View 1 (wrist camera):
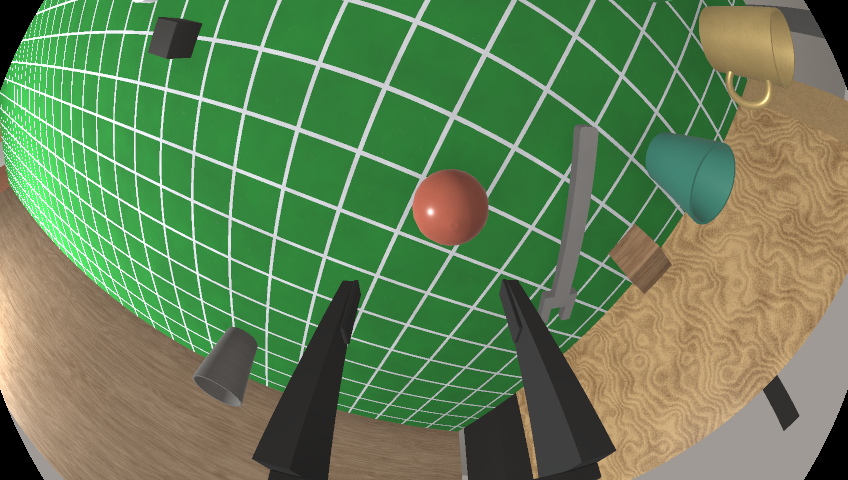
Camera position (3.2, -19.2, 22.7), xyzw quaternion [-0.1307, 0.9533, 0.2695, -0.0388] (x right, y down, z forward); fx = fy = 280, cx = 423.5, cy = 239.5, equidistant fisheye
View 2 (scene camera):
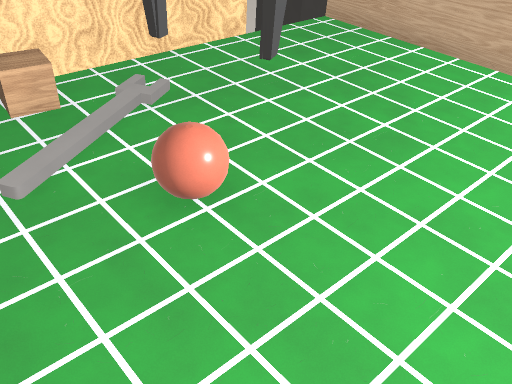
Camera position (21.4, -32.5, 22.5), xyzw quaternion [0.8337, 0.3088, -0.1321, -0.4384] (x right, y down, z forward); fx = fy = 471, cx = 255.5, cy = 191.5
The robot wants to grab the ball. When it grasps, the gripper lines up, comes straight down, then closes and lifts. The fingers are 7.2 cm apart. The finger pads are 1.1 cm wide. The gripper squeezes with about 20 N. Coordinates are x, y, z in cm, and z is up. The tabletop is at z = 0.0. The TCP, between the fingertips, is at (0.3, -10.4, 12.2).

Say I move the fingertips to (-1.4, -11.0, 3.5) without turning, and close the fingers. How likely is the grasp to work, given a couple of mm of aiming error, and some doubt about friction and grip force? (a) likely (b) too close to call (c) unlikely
a

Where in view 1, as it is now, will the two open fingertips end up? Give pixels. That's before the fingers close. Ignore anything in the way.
(404, 210) and (497, 210)
